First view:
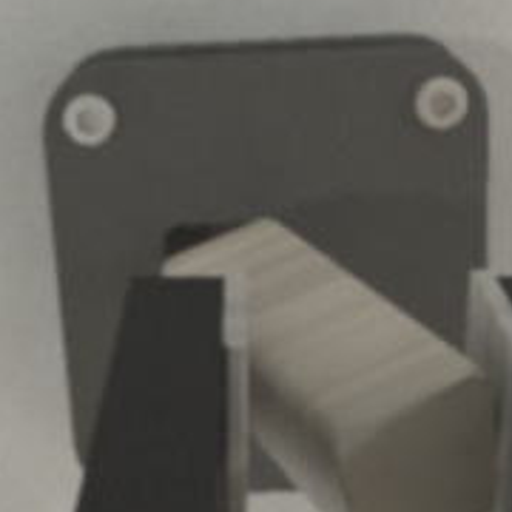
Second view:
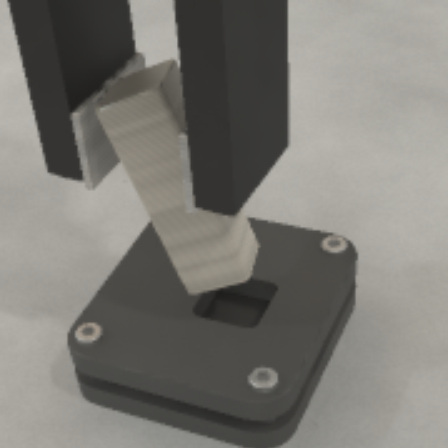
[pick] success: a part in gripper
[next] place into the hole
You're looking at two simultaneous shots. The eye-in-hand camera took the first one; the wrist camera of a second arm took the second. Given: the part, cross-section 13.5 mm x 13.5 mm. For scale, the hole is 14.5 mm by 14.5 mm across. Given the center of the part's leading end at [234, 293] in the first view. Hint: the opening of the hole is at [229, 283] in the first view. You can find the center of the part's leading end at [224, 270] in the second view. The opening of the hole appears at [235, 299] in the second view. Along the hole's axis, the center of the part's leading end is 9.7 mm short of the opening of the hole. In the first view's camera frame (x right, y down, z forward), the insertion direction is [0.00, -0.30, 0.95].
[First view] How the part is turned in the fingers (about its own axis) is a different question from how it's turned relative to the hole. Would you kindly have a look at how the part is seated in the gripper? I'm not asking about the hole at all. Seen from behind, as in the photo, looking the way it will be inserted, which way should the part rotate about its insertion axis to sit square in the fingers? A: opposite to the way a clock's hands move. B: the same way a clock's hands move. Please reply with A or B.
B
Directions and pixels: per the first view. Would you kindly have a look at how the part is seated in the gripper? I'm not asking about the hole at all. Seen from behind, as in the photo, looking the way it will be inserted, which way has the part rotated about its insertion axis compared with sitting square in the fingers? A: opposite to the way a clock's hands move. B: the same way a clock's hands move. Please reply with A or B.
A
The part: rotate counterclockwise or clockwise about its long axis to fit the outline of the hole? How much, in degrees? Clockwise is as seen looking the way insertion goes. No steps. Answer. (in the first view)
Clockwise, 14°
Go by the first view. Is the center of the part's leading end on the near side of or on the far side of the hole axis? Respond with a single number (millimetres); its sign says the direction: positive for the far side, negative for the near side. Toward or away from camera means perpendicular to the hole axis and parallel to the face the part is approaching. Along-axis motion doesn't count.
-2.5
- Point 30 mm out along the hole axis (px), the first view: [227, 398]
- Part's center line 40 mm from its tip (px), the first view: [422, 468]
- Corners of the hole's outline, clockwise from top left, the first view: [161, 225], [291, 219], [295, 340], [169, 346]
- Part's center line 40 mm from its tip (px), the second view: [136, 87]
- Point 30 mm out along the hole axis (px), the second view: [225, 178]
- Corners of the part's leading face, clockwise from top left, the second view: [202, 260], [258, 245], [248, 281], [189, 295]
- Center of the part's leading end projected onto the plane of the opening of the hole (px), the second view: [227, 306]
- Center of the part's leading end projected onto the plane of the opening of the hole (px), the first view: [234, 263]
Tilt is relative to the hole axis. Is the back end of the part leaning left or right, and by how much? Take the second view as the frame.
Left, 18°
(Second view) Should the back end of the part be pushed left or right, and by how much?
Right, 18°
